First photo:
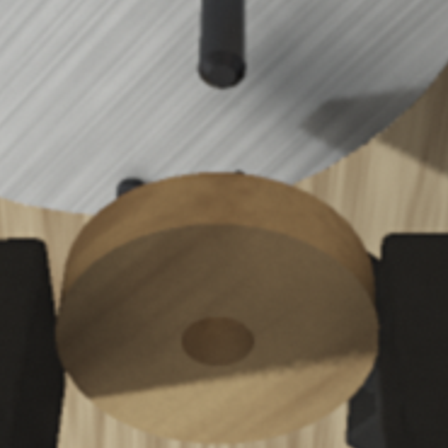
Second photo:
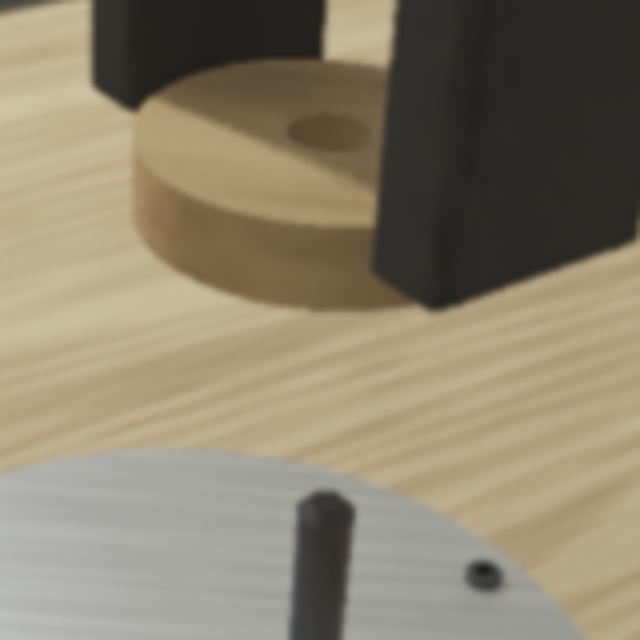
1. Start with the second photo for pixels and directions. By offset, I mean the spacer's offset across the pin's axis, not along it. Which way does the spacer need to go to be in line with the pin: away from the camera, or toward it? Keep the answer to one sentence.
It needs to go away from the camera.
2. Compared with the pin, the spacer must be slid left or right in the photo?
Right
